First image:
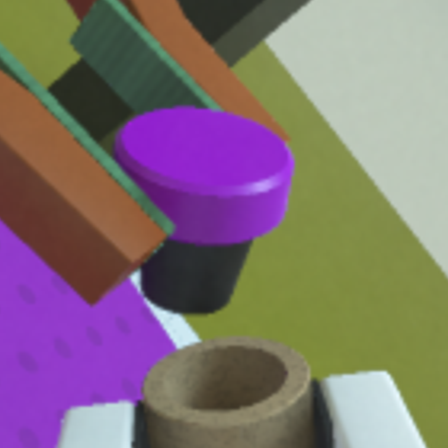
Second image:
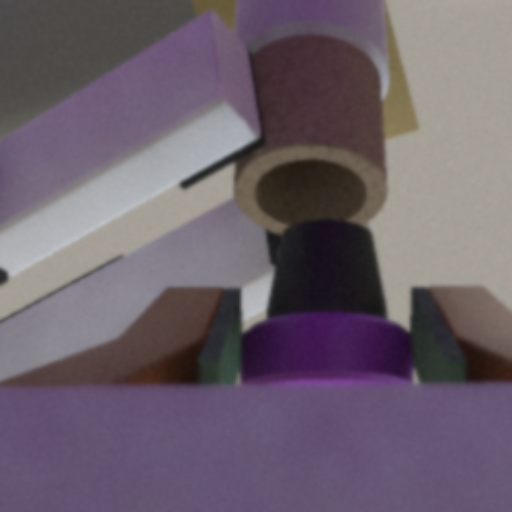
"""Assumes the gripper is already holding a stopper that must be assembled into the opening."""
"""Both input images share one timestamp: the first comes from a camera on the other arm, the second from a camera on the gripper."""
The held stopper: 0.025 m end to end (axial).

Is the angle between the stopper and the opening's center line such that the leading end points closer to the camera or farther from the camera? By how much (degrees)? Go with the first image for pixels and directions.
9° farther

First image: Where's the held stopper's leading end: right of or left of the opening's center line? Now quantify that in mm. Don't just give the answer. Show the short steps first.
Leading end at (186, 288), opening at (225, 377)
Gap along the axis ≈ 13.3 mm
Pushed straight in, it lands at (195, 362)
Its miss has a component of 27.9 px left
Scale that way ≈ 6.32 px/mm
Offset = 27.9 / 6.32 = 4.4 mm
=> 4.4 mm left

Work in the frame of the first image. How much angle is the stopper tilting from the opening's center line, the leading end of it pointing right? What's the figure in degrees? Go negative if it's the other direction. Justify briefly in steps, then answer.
Leading end at (186, 288)
20 mm back along its center line: (201, 176)
If it were straight, that would be at (170, 168)
The difference has a component of 29.6 px right
At about 6.8 px/mm, that's 29.6 / 6.8 = 4.4 mm
Its rear end leans asin(4.4 / 20) = 13° that way, so its leading end points left
=> -13

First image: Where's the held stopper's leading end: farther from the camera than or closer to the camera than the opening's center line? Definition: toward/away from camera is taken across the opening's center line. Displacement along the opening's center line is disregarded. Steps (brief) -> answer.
The first image: leading end at (186, 288), opening at (225, 377)
The second image: leading end at (327, 235), opening at (310, 195)
Let g be the gap along the axis, d the offset away from the first image's camera, and s the offset to the right in the first image
s ≈ -4.4 mm
In the first image it looks 14.3 mm out along the axis: 0.86 g + 0.51 d + 0.01 s = 14.3
In the second image it looks 2.6 mm across the axis (right is positive): 0.85 d + 0.53 s = 2.6
Solving: g = 13.2 mm, d = 5.8 mm
=> Farther
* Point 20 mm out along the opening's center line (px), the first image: (212, 261)
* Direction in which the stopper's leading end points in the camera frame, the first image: [-0.15, 0.84, 0.53]
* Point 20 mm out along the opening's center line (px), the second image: (311, 294)
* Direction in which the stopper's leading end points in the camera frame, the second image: [0.00, -0.95, 0.31]
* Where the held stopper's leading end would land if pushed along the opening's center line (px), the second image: (326, 170)

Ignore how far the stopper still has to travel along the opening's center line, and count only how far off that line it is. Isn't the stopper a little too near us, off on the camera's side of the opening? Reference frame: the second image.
Yes

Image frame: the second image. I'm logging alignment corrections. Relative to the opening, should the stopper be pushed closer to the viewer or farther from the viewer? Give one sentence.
It should be pushed farther from the viewer.
